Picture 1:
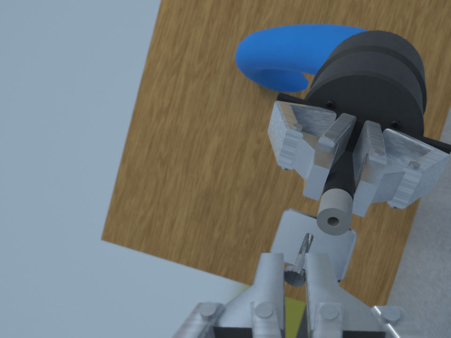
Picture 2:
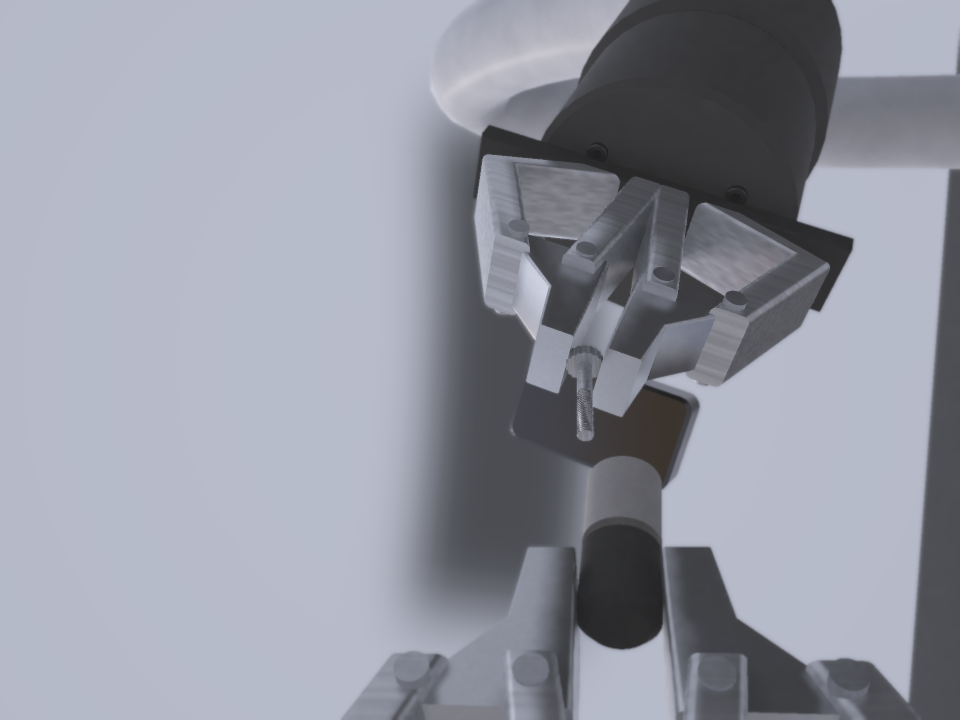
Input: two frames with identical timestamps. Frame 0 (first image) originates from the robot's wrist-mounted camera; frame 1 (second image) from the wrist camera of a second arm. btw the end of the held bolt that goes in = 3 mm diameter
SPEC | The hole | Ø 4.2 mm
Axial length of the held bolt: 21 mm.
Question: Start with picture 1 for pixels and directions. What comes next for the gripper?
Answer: Tilt the held bolt's back end 5° right and 6° closer to the camera, pivoting on its tip. Shift the held bolt 7.2 mm right and 1.0 mm closer to the camera. Then guide it straight in.
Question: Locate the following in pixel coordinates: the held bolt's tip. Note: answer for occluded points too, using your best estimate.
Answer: x=309, y=235
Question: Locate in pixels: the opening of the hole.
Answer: x=333, y=222
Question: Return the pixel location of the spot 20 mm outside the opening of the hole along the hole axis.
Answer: x=327, y=257
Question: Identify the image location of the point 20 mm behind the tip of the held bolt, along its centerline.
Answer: x=294, y=277
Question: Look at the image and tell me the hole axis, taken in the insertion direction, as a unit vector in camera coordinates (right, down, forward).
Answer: [0.31, -0.47, 0.82]
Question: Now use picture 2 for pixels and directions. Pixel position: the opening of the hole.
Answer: x=624, y=483
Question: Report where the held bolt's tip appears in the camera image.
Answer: x=585, y=435
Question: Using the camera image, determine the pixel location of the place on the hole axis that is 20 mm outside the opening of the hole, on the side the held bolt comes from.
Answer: x=627, y=409
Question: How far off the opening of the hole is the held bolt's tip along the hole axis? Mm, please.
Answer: 10.0 mm
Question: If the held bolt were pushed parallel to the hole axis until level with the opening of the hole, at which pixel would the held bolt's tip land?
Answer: x=581, y=474
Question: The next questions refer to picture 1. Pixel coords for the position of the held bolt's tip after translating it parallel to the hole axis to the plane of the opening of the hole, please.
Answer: x=313, y=219
